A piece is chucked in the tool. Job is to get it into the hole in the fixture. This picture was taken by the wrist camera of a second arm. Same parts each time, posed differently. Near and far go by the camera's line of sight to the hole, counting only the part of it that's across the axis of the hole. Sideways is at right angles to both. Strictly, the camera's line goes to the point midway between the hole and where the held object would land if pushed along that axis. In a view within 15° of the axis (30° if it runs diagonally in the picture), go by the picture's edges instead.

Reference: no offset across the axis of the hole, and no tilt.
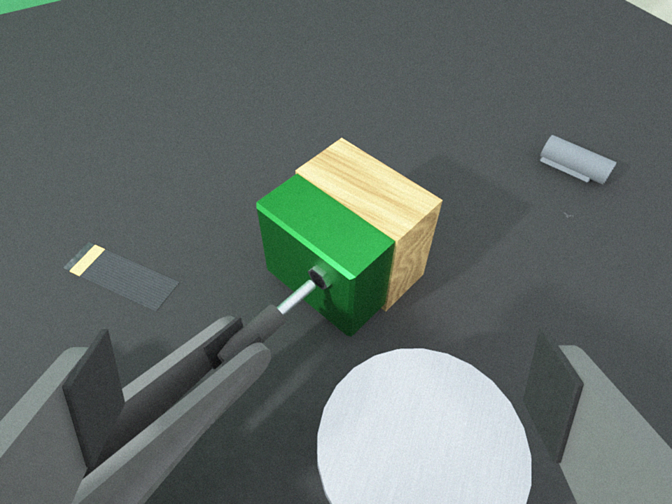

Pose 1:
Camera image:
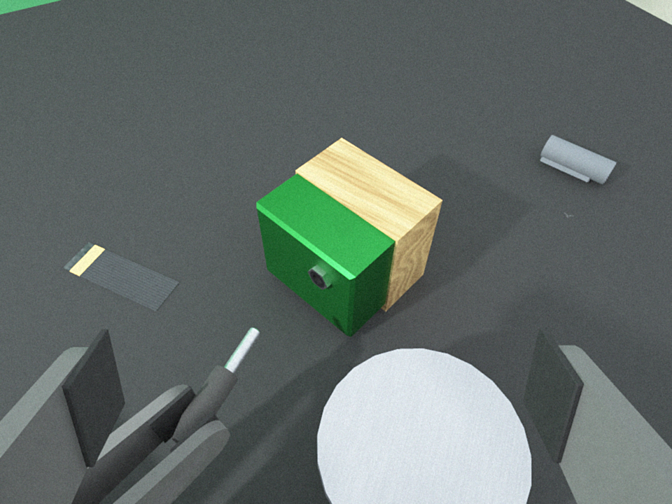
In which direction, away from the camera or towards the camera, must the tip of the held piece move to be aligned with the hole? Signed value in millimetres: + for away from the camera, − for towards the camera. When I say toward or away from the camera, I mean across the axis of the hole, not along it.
1
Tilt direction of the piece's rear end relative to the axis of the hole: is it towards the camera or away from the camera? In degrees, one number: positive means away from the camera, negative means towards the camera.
-10
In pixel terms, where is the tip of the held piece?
(255, 330)
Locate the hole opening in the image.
(317, 279)
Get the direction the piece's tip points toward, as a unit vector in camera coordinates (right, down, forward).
[0.43, -0.69, 0.58]

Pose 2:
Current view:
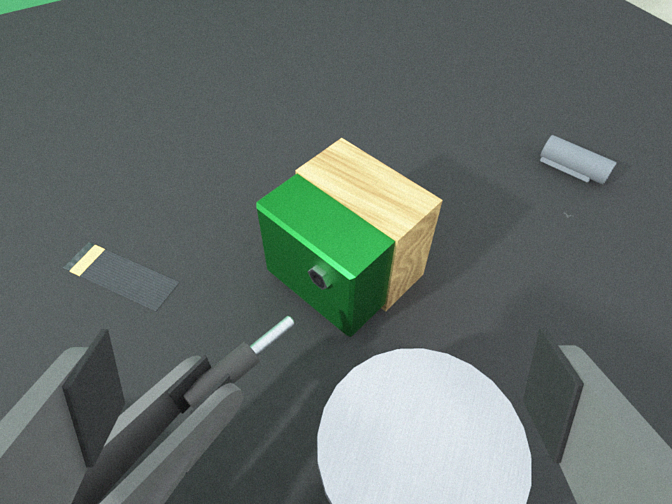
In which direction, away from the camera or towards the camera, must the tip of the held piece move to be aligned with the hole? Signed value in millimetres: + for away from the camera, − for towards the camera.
4
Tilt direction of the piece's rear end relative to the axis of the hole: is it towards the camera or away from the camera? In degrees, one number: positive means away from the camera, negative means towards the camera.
1
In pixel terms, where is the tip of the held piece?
(291, 319)
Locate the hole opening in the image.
(317, 279)
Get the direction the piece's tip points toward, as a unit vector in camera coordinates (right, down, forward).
[0.72, -0.55, 0.43]

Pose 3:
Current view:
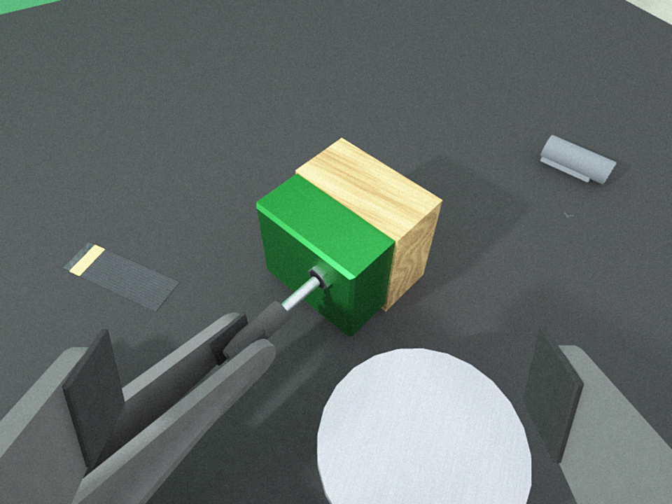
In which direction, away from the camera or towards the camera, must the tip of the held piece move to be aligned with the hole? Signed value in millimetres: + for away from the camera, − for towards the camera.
0
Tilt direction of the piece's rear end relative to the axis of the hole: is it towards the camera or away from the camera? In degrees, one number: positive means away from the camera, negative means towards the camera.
0
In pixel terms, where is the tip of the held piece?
(317, 279)
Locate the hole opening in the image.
(317, 279)
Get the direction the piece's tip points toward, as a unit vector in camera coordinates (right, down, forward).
[0.68, -0.58, 0.44]

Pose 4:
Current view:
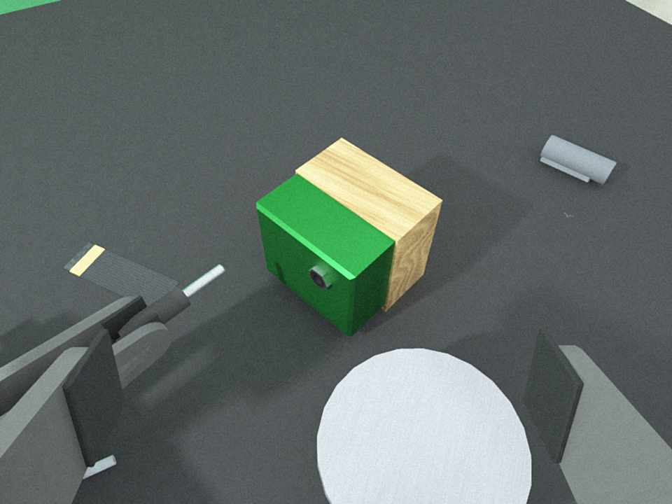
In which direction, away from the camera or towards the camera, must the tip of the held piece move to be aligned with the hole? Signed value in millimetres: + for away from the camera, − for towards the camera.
-16
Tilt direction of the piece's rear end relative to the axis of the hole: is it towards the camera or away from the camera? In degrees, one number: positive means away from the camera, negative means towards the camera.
1
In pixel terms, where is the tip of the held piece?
(223, 267)
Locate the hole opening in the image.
(317, 279)
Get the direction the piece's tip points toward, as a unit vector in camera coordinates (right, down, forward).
[0.71, -0.56, 0.43]
